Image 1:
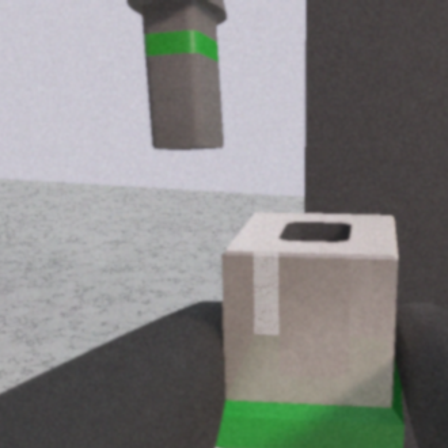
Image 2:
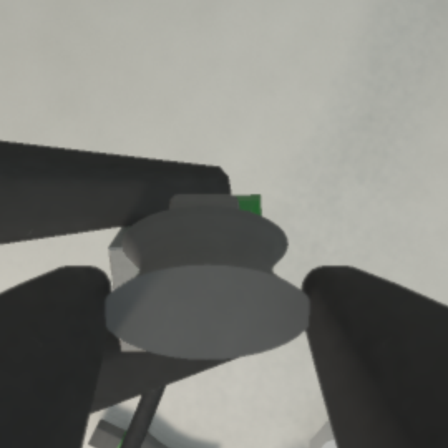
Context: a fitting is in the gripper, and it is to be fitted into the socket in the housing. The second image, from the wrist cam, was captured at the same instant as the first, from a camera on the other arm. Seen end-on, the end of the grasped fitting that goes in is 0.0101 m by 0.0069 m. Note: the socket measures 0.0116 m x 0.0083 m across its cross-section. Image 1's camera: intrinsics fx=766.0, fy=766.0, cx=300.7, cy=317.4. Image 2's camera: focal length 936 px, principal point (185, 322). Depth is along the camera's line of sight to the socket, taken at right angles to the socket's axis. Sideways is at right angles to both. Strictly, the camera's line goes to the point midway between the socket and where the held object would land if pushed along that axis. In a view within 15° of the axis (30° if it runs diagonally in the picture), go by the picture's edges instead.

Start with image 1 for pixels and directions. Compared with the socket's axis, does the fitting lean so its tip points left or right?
right
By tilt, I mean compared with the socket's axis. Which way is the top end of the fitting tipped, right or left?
It's tipped left.
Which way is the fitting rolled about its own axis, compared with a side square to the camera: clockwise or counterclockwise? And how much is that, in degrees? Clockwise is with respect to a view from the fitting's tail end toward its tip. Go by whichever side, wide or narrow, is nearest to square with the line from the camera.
clockwise, 18°
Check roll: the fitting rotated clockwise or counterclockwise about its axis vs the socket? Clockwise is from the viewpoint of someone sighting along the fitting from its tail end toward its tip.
clockwise
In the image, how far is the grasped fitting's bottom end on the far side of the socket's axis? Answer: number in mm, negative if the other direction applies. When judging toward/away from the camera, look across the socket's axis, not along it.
9.2
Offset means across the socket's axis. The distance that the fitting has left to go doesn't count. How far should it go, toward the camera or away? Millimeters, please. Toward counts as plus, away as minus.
+9.2 mm
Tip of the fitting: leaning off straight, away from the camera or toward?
Toward
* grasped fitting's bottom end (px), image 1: (189, 148)
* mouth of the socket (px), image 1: (316, 231)
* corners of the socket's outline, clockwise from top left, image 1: (287, 220), (352, 222), (349, 243), (276, 241)
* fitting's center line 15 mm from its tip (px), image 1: (180, 23)
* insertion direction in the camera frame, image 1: [-0.01, 0.95, 0.32]
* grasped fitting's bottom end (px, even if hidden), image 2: (204, 216)
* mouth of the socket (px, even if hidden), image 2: (179, 299)
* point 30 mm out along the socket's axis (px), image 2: (145, 382)
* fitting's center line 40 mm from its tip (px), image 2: (206, 299)
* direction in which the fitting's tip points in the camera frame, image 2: [0.01, -0.33, 0.94]
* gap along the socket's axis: 8.7 mm
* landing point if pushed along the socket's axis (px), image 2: (211, 200)
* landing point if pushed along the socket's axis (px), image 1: (192, 217)
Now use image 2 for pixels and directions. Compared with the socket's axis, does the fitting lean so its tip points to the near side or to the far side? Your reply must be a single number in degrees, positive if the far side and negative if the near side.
7
